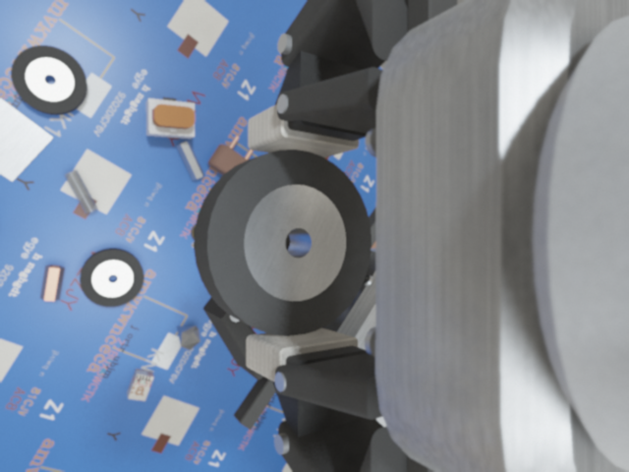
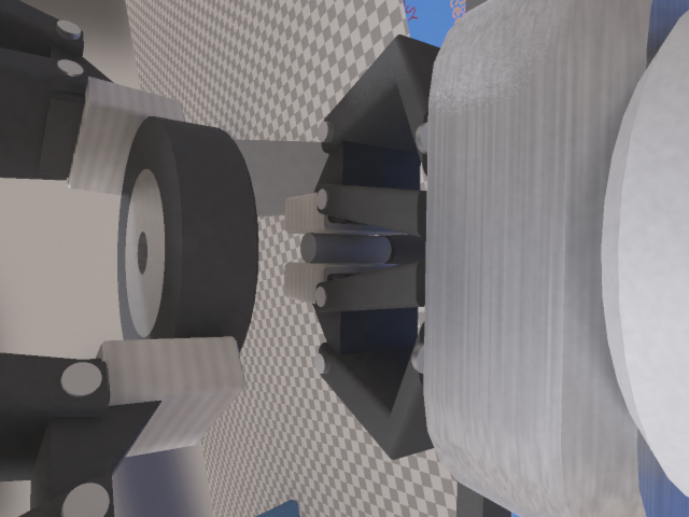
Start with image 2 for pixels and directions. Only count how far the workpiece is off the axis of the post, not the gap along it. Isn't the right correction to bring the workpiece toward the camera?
No
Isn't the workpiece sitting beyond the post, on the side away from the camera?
No
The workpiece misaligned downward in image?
Yes
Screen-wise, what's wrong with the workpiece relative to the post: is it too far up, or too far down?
It's too far down on the screen.
